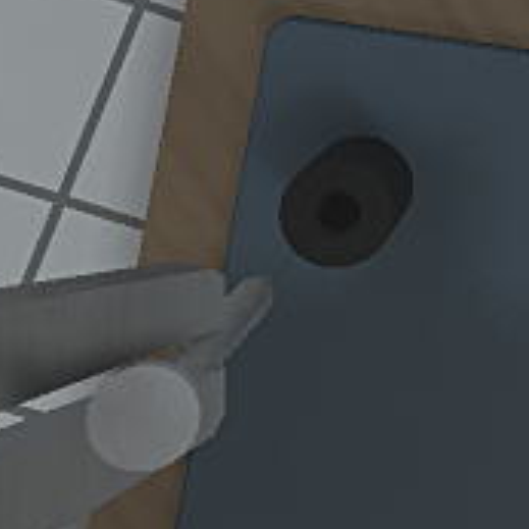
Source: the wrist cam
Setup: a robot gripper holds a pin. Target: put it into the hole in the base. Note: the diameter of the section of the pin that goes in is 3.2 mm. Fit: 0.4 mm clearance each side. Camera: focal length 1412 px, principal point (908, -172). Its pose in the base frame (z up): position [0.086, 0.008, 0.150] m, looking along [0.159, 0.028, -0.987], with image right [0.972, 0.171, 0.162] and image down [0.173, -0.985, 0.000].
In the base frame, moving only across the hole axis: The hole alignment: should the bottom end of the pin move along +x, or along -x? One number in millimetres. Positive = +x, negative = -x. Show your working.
Move right ≈ -1.7 mm, along [0.98, 0.17, 0.00]
Move down in the image ≈ 2.8 mm, along [0.17, -0.98, 0.00]
x: -1.7 × 0.98 + 2.8 × 0.17 = -1.2 mm
Answer: -1.2
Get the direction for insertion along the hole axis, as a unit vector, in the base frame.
[0.00, 0.00, -1.00]
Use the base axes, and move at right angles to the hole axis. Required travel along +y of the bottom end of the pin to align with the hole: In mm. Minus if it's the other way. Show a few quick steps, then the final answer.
Move right ≈ -1.7 mm, along [0.98, 0.17, 0.00]
Move down in the image ≈ 2.8 mm, along [0.17, -0.98, 0.00]
y: -1.7 × 0.17 + 2.8 × -0.98 = -3.0 mm
Answer: -3.0
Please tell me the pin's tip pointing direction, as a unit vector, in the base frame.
[0.00, 0.00, -1.00]
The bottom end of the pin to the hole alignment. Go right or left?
Left
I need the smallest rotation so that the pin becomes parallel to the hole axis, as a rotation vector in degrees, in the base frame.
[0, 0, 0]
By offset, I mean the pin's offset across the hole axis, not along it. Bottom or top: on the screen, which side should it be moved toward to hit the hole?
bottom
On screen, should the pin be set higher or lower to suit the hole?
lower
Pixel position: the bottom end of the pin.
(270, 278)
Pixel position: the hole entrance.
(336, 213)
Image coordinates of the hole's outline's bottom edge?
(336, 232)
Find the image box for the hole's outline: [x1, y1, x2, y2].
[317, 194, 356, 232]
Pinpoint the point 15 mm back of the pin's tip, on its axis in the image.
(214, 340)
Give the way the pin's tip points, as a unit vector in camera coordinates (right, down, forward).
[-0.16, 0.00, 0.99]
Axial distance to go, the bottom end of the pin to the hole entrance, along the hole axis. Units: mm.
31.7 mm
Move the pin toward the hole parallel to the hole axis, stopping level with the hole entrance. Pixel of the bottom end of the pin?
(352, 187)
